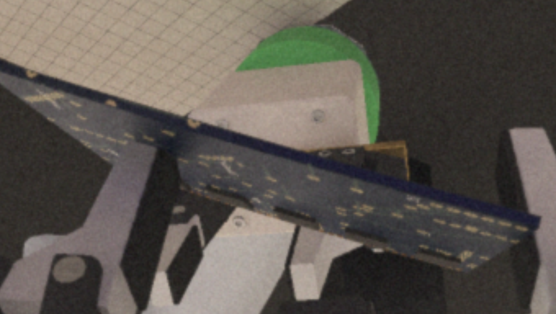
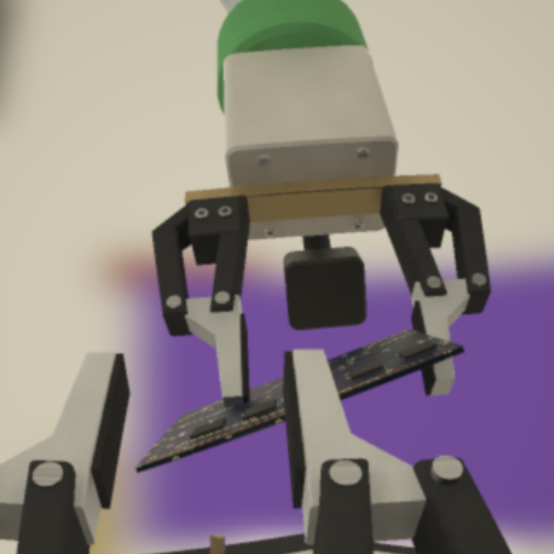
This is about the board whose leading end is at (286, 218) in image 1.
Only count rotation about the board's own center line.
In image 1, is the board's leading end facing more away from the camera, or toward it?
away
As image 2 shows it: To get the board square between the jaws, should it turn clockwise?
yes
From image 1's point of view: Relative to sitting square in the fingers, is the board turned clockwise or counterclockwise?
clockwise
